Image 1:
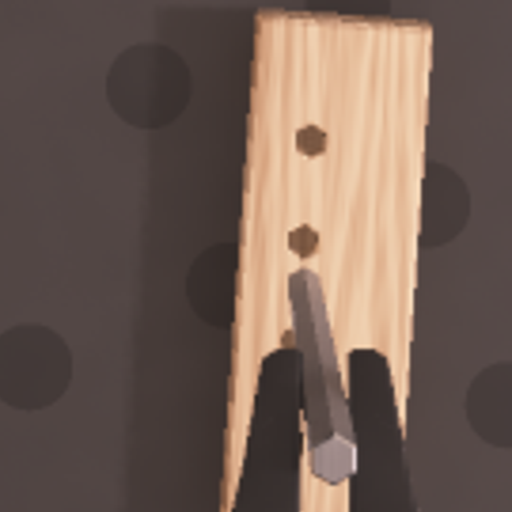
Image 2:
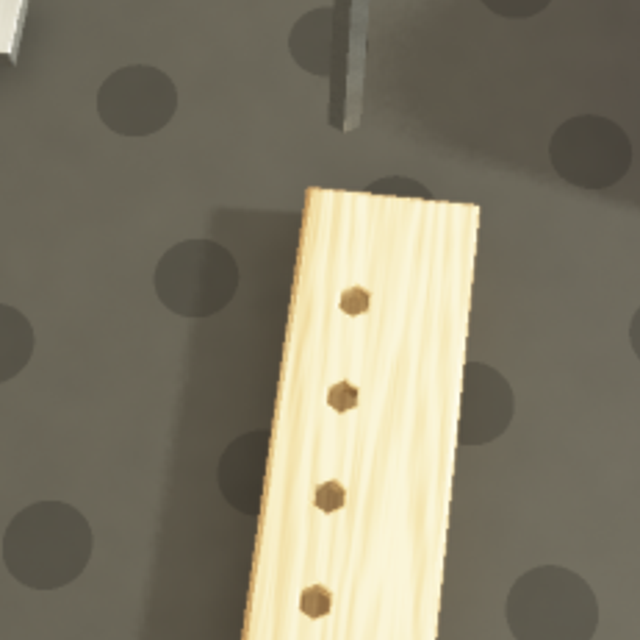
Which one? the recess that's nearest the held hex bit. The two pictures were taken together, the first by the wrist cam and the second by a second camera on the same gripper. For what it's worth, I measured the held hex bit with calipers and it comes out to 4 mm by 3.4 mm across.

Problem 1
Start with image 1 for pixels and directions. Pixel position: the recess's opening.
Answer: [310, 141]
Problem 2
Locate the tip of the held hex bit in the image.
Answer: [303, 284]
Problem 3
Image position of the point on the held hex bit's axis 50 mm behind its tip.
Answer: [321, 387]
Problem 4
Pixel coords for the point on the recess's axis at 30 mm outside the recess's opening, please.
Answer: [309, 183]
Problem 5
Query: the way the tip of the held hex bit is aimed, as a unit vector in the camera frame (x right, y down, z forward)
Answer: [-0.04, 0.10, 0.99]
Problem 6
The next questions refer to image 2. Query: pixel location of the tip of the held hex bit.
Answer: [344, 118]
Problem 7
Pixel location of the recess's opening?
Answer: [353, 300]
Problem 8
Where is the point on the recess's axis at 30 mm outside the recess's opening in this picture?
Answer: [353, 211]
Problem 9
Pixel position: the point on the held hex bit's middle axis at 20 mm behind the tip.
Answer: [350, 11]
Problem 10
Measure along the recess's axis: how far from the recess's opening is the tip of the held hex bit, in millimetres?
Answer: 63.5 mm
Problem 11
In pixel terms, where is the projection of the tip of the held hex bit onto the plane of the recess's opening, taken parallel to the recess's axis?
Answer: [348, 329]
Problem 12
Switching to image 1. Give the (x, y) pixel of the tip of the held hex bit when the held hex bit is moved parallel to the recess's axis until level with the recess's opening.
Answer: [306, 172]
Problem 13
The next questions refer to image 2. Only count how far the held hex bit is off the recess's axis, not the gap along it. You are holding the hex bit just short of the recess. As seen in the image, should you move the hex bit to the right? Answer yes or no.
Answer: Yes
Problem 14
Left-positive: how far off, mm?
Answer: 0.8 mm
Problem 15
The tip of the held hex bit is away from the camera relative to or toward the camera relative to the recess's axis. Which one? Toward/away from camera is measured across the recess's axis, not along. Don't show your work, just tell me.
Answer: toward
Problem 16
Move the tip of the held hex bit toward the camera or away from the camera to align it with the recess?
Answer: away
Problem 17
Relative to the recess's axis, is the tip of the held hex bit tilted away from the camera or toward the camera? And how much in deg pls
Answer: toward, 3.8 degrees
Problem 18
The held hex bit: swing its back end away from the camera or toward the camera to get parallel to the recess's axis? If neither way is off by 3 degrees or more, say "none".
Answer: toward
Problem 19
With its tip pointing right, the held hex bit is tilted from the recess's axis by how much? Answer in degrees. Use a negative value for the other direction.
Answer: -2.3
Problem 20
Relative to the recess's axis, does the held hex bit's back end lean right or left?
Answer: right
